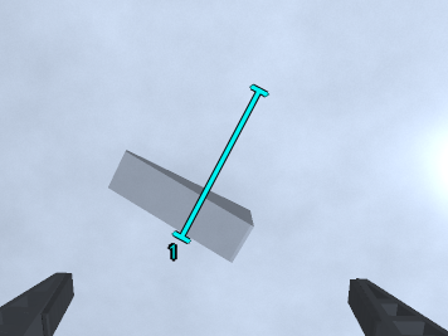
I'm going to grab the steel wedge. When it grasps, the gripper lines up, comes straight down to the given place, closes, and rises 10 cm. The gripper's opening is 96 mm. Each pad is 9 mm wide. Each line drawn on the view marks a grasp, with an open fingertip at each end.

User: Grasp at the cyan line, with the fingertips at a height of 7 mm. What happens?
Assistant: It's held firmly, and lifts cleanly.
